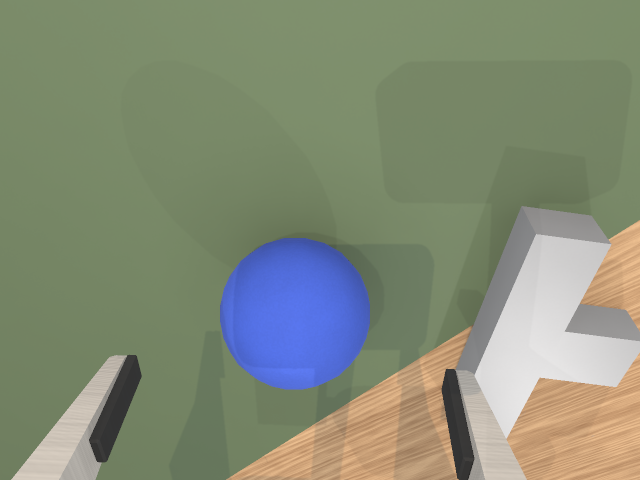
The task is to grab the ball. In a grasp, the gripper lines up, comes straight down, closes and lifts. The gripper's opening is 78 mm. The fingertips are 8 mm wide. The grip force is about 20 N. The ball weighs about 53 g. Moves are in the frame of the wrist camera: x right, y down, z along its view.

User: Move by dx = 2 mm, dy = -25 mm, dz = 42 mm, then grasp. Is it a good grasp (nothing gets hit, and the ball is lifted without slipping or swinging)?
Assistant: No.

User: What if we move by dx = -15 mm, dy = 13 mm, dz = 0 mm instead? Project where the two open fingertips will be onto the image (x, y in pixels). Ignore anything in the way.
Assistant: (82, 415) and (384, 430)

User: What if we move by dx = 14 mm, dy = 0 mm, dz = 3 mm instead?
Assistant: (195, 361) and (492, 375)

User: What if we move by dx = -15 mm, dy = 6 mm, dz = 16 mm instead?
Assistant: (107, 373) and (377, 385)

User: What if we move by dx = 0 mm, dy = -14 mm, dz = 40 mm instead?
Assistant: (180, 295) and (415, 305)

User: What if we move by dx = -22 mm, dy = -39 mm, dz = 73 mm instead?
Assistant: (145, 222) and (343, 230)

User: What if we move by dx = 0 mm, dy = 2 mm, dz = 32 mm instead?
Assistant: (173, 347) and (419, 357)

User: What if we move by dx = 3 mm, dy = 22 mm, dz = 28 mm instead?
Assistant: (178, 413) and (430, 424)
